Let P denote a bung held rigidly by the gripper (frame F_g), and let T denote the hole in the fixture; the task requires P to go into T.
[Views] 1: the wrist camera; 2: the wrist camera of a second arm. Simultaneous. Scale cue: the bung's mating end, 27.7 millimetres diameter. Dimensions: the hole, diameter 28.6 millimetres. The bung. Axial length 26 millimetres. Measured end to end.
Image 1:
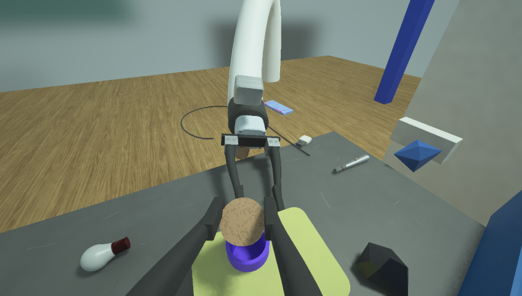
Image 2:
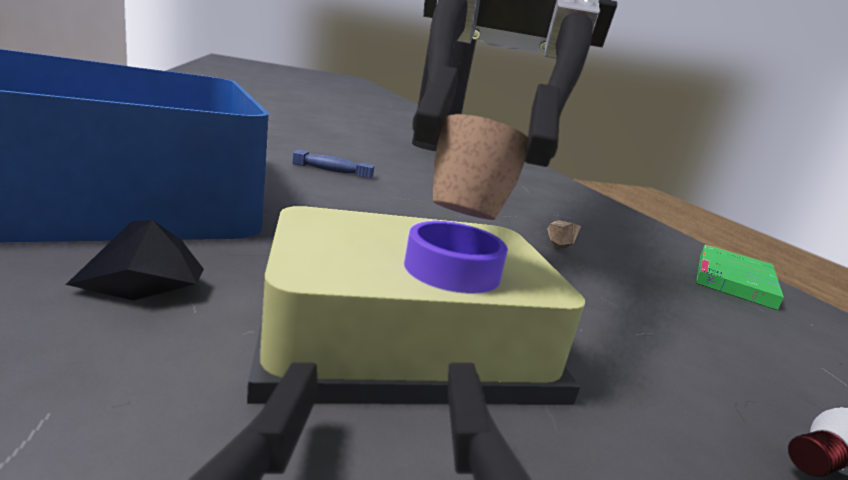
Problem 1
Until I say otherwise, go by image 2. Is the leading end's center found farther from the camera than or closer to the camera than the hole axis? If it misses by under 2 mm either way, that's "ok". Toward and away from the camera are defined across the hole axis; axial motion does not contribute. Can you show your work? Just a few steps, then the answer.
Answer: Image 2: leading end at [463, 210], hole at [458, 237]
Image 1: leading end at [247, 226], hole at [247, 240]
Let g be the gap along the axis, d the offset away from image 2's camera, and s the offset to the right in image 2
s ≈ -0.2 mm
In image 2 it looks 9.0 mm out along the axis: 0.94 g + 0.33 d = 9.0
In image 1 it looks 9.4 mm out along the axis: 0.47 g - 0.88 d + 0.09 s = 9.4
Solving: g = 11.2 mm, d = -4.7 mm
So: Closer

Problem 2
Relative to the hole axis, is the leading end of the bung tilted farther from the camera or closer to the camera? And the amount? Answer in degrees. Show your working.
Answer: If it were straight, the bung would be seen about 74° from end-on
It's seen about 97° from end-on
Its back end leans 97 - 74 = 23° farther from the camera, so its leading end points closer to the camera
So: 23 deg closer

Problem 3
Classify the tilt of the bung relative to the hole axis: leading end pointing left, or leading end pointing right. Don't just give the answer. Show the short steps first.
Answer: Leading end at [463, 210]
20 mm back along its center line: [481, 151]
If it were straight, that would be at [476, 148]
The difference has a component of 5.2 px right
At about 3.18 px/mm, that's 5.2 / 3.18 = 1.6 mm
Its back end leans asin(1.6 / 20) = 5° that way, so its leading end points left
So: Left

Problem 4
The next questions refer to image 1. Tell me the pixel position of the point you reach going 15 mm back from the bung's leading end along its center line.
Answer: [244, 223]

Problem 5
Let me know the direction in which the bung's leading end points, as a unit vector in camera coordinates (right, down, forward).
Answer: [0.07, 0.52, 0.85]

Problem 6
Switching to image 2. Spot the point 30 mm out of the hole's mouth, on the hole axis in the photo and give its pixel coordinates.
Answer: [477, 150]

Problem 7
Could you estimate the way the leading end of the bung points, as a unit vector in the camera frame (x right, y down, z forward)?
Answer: [-0.29, 0.96, -0.04]

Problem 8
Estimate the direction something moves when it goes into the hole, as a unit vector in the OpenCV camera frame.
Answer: [-0.17, 0.92, 0.34]

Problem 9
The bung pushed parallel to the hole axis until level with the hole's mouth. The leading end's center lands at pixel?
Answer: [457, 242]

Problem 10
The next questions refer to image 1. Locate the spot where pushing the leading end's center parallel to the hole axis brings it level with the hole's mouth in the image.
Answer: [248, 234]

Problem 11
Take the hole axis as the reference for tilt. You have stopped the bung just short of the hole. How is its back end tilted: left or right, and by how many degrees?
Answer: Left, 7°

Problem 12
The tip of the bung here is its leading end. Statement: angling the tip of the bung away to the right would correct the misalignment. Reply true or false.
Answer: false

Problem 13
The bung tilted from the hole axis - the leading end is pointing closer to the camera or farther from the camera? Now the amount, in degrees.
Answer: 22 deg farther

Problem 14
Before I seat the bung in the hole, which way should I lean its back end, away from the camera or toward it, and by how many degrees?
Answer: Away from the camera, by 22 degrees.
